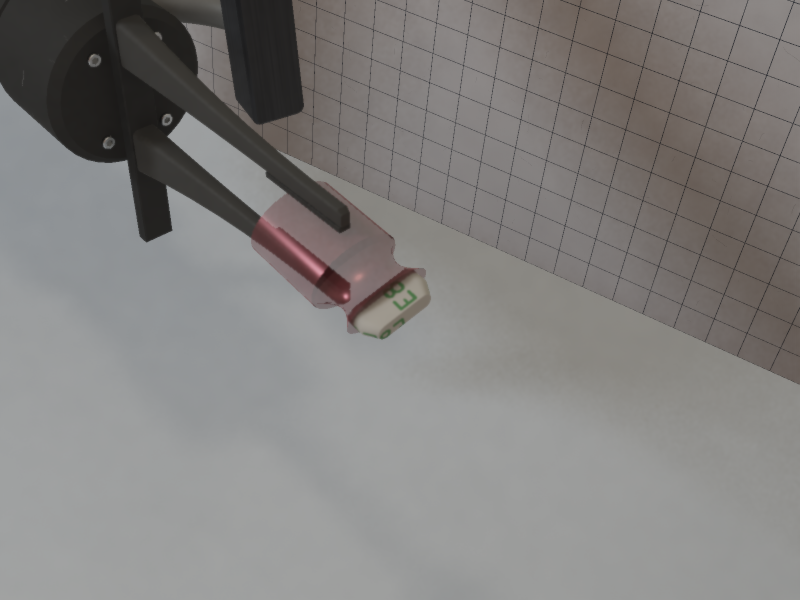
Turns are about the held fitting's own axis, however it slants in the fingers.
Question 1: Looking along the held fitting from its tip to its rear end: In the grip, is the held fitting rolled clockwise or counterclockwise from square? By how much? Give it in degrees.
16° counterclockwise
